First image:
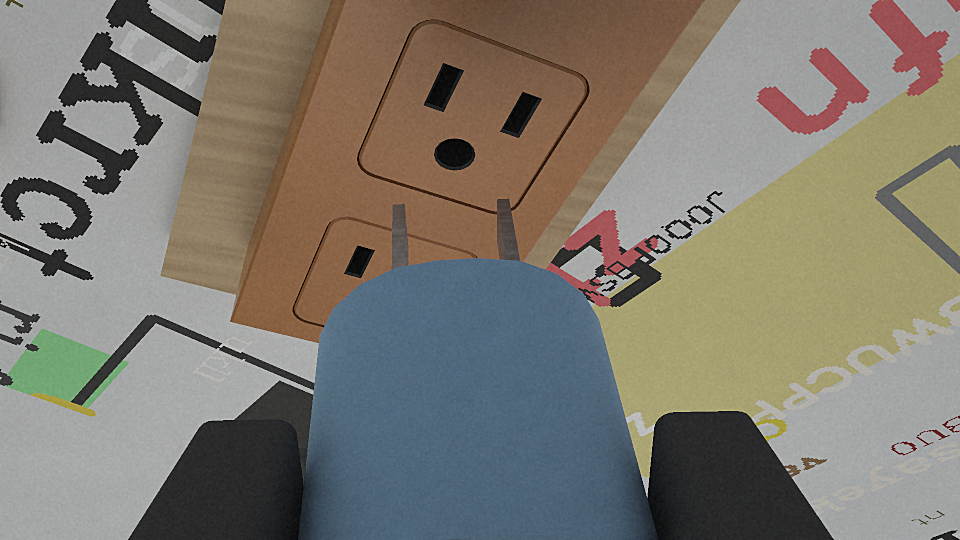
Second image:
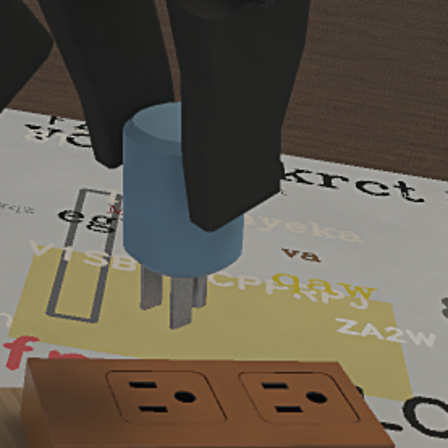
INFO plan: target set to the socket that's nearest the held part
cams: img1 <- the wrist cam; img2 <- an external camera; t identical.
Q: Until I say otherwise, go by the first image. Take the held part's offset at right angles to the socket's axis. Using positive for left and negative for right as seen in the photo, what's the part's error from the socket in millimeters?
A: +2 mm

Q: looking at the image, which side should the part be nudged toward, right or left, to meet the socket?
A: right

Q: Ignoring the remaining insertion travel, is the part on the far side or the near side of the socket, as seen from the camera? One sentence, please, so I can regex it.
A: It is on the near side.

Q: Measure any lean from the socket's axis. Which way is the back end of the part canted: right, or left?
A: It's canted right.

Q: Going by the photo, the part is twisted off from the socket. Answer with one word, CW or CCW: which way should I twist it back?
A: CW

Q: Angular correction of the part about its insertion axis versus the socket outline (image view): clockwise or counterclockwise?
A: clockwise

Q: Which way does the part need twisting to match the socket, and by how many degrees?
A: Clockwise, 24°

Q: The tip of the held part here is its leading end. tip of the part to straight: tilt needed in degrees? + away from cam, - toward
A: -8°

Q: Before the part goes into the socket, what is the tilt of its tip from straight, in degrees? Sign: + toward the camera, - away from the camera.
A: -8°

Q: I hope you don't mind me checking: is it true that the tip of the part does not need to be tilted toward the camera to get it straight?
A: No
